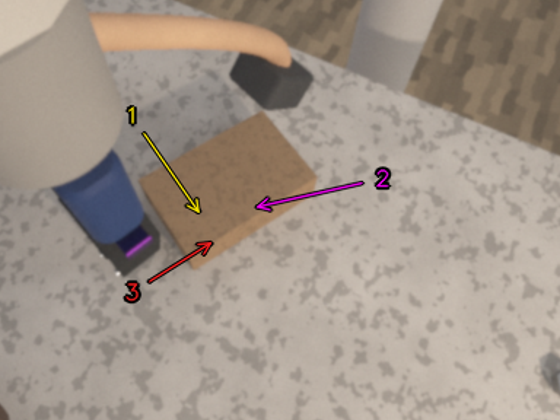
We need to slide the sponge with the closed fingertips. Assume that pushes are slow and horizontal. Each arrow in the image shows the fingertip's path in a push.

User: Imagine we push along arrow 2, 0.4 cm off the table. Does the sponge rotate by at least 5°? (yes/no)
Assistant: yes
